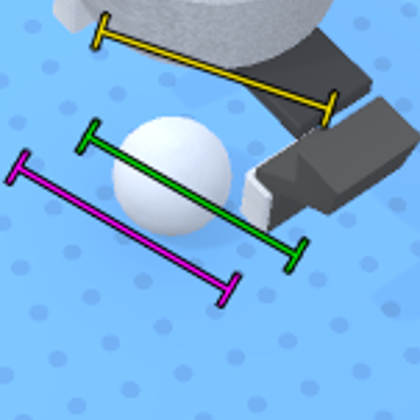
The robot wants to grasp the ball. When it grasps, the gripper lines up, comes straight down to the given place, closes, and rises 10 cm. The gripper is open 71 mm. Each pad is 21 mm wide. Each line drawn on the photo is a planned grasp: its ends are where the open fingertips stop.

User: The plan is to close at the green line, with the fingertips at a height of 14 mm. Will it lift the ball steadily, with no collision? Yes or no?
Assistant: Yes
